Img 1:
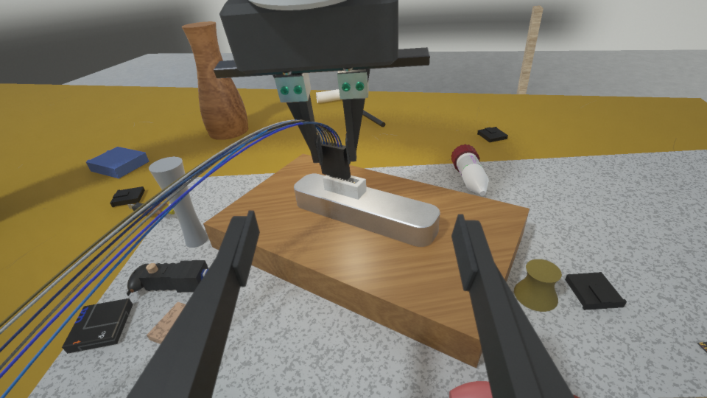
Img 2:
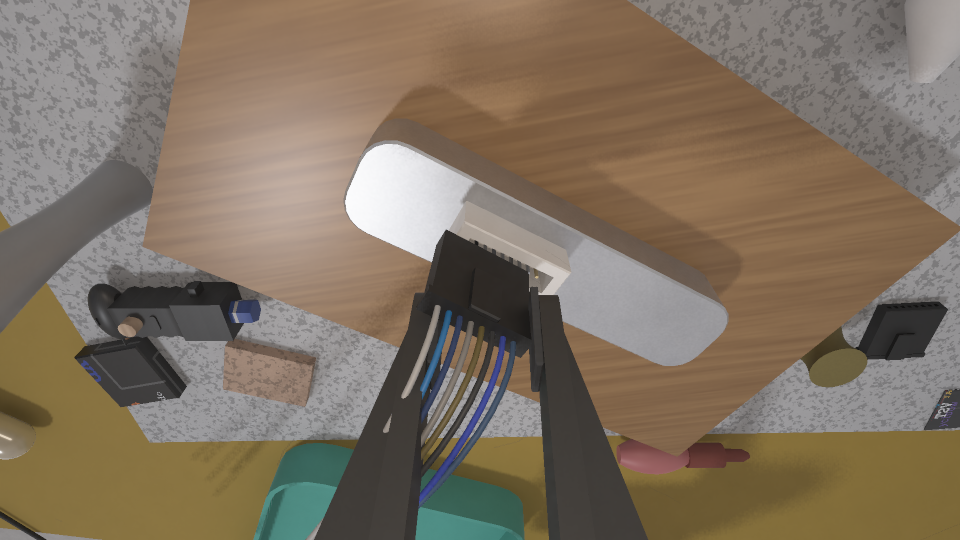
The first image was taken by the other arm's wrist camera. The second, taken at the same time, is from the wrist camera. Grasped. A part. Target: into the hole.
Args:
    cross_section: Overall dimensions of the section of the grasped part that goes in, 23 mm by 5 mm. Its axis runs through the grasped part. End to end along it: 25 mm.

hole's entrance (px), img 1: (344, 178)
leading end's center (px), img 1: (336, 175)
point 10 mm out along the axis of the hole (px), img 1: (342, 166)
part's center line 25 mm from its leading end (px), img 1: (331, 145)
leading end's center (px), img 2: (483, 257)
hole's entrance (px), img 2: (507, 266)
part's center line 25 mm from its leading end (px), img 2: (476, 324)
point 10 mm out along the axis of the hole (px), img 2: (508, 290)
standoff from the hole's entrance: 0.6 mm
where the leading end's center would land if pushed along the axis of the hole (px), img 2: (483, 256)
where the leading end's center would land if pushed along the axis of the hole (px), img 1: (336, 176)
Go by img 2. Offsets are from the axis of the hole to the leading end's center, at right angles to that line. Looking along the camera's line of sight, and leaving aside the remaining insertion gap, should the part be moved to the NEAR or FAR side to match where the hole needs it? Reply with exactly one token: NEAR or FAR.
FAR
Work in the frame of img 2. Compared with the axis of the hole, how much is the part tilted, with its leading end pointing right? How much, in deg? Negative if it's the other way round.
2.6
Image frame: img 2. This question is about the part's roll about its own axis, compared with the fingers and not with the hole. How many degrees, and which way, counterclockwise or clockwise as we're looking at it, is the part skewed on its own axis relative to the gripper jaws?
29.3 degrees clockwise
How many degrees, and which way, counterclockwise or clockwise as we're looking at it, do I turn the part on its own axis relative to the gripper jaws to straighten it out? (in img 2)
29.3 degrees counterclockwise
